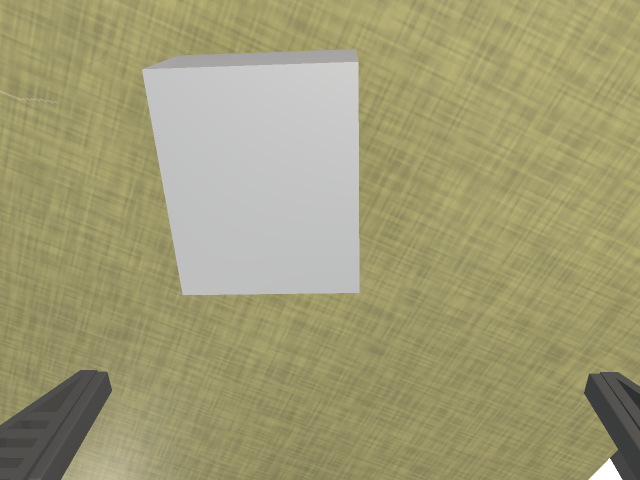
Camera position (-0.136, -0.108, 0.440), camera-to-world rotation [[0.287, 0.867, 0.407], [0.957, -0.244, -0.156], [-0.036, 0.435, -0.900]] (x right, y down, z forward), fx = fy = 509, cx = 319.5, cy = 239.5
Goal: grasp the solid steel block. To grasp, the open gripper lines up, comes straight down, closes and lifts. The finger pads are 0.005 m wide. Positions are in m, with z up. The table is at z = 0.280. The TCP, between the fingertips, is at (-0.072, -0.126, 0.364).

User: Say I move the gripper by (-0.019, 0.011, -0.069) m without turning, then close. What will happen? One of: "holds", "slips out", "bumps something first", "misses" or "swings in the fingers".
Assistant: bumps something first

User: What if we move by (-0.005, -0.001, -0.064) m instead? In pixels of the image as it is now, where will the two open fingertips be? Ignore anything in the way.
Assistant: (186, 224) and (489, 221)

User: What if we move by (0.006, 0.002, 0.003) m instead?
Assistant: (127, 410) and (605, 414)

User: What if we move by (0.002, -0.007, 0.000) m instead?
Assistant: (81, 394) and (545, 396)

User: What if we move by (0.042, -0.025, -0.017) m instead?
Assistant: (125, 475) and (469, 479)

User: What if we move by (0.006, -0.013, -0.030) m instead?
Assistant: (124, 327) and (481, 327)
